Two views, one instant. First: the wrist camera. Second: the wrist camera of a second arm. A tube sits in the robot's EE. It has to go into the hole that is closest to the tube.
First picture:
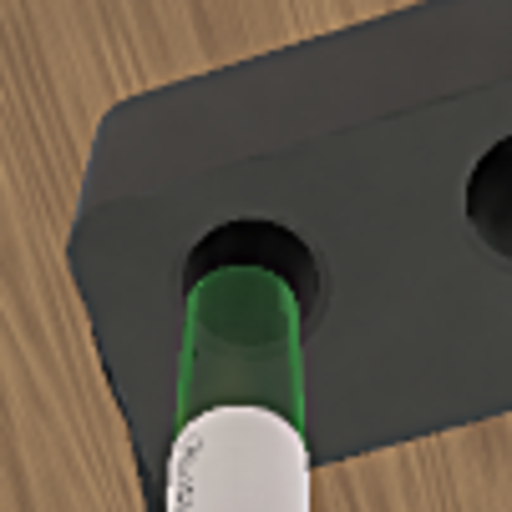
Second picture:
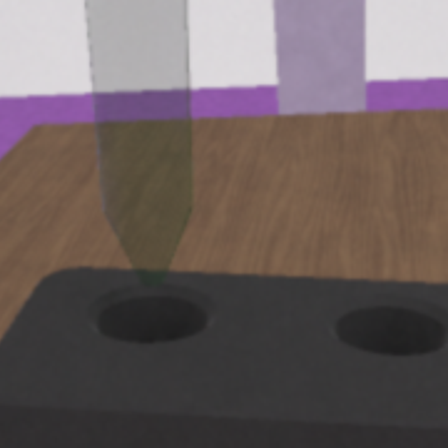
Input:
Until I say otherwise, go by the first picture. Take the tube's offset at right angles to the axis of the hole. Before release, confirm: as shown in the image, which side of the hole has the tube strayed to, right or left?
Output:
Left
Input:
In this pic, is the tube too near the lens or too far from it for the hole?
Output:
Too near
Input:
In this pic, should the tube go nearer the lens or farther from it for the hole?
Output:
Farther
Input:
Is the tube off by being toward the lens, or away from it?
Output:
Toward the lens, 1.8 mm.
